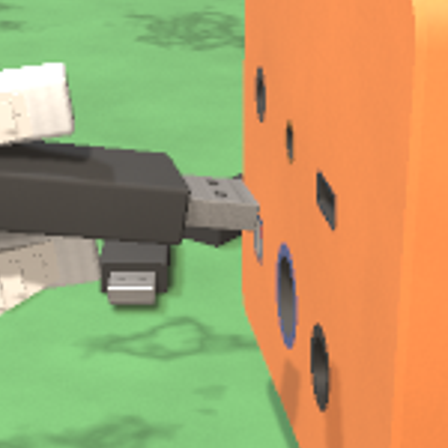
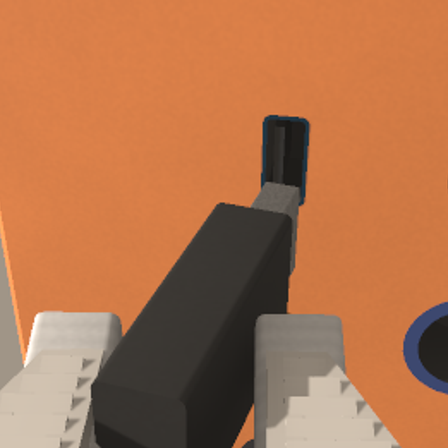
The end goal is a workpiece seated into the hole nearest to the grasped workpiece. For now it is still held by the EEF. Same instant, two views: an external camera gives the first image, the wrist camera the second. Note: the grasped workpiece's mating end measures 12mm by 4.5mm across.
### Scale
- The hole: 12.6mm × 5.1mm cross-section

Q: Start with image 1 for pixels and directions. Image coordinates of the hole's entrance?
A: (326, 200)
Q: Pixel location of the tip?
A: (249, 205)
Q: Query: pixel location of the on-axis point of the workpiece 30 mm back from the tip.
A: (60, 188)
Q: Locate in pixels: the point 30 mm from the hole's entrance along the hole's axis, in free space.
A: (136, 209)
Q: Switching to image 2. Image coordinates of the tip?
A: (280, 225)
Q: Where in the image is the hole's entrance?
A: (284, 162)
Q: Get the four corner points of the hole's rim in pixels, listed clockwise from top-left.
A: (267, 118), (305, 121), (300, 203), (264, 200)
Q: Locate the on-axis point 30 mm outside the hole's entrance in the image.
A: (254, 297)
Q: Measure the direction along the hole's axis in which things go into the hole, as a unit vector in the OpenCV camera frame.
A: [0.15, -0.68, 0.72]
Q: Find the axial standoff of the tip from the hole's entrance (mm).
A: 12.0 mm
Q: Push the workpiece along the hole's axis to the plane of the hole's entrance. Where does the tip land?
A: (291, 176)
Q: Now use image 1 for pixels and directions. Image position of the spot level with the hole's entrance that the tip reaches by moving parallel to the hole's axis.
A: (323, 201)
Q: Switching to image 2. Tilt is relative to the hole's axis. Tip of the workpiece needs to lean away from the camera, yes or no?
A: No
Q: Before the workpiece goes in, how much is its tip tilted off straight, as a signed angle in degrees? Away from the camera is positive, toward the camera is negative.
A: +3°
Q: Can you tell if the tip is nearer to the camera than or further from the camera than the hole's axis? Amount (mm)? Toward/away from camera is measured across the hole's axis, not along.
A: Further, 2.0 mm
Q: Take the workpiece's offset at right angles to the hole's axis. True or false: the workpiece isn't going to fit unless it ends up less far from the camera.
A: True
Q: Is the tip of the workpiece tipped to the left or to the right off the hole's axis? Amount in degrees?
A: Right, 10 degrees
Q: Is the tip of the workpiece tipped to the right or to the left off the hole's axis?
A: Right
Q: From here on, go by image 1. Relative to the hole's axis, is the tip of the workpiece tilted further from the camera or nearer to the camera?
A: Further
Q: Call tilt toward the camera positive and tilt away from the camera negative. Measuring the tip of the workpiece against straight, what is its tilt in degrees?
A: -7°
